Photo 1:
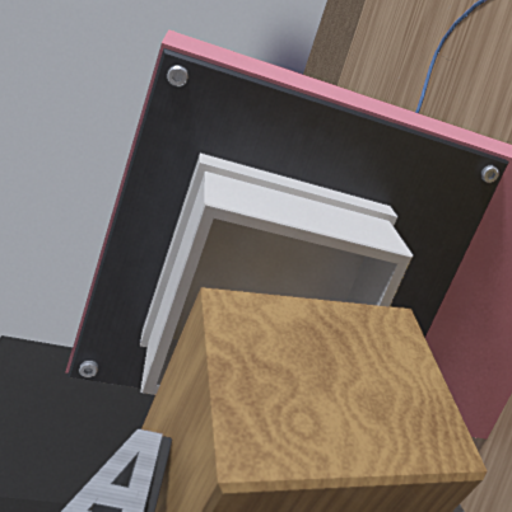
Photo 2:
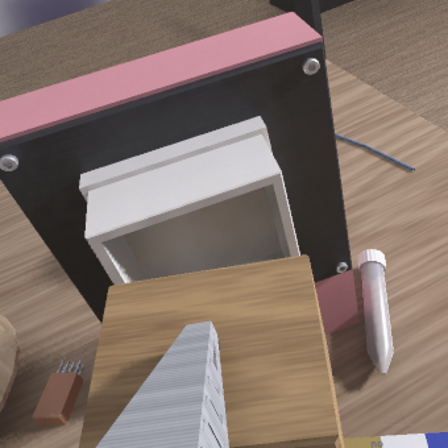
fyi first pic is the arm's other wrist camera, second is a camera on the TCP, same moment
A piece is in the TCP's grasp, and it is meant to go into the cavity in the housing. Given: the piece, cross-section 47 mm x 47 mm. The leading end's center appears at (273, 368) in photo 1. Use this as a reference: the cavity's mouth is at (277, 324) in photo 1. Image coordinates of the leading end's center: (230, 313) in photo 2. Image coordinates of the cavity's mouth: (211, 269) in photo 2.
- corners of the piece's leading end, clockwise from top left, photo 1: (203, 287), (404, 308), (323, 427), (144, 427)
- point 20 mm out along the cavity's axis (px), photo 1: (287, 379)
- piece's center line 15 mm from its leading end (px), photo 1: (286, 433)
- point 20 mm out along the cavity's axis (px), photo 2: (225, 324)
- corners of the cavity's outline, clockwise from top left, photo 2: (101, 242), (273, 183), (299, 291), (160, 342)
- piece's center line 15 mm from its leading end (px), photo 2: (231, 373)
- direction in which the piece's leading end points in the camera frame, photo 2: [-0.05, -0.69, 0.72]
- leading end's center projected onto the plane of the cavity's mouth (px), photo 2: (215, 257)
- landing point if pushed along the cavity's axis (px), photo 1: (264, 313)
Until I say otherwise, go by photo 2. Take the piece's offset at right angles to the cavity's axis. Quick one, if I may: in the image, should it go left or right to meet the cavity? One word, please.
left
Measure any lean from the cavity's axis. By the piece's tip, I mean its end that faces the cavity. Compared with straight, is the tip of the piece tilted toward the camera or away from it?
The tip is tilted 10° toward the camera.
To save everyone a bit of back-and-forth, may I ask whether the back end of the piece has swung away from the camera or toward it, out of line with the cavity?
Away
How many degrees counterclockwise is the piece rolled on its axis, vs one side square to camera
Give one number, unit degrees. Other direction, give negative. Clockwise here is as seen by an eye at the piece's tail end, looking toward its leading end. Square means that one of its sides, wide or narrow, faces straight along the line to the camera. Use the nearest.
13
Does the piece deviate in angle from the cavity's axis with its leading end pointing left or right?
right
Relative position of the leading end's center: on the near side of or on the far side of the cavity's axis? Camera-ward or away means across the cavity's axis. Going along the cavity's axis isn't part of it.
near side
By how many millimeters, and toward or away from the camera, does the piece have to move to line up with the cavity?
4.6 mm away from the camera.
